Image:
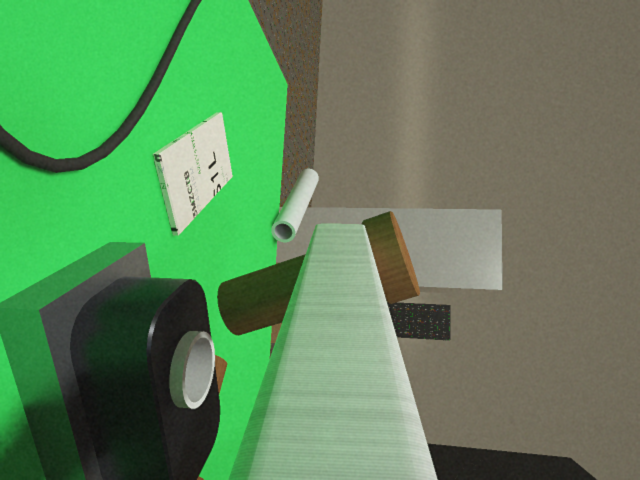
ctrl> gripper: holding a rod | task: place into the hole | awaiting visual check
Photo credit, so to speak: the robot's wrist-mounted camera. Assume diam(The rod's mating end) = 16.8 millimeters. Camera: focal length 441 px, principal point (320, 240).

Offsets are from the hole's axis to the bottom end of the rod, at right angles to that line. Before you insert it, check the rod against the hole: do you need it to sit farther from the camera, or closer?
Closer
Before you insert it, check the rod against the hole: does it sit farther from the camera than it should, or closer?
Farther
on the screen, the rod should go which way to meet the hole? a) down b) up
a
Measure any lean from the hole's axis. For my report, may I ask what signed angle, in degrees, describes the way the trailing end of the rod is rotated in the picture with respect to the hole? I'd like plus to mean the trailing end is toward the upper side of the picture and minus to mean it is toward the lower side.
+18°
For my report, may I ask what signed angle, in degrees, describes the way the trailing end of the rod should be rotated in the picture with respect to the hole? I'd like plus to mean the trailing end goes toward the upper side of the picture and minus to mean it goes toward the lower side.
-18°
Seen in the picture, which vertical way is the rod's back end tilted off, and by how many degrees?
Up, 18°
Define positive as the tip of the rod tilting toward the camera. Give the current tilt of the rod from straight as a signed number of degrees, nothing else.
-9
